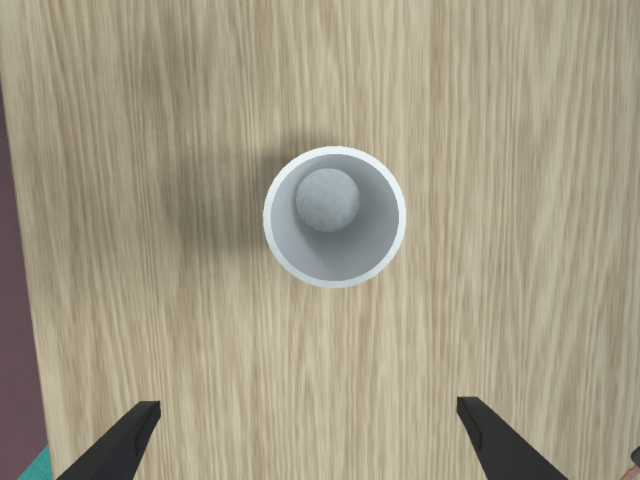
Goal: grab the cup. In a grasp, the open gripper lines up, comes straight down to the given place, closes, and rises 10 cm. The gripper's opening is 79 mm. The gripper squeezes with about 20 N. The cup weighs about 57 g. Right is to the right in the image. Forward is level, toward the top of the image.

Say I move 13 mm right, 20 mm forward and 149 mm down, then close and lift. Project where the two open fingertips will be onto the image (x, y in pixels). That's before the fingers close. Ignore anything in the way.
(258, 239) and (405, 238)

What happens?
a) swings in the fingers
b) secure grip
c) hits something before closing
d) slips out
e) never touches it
b
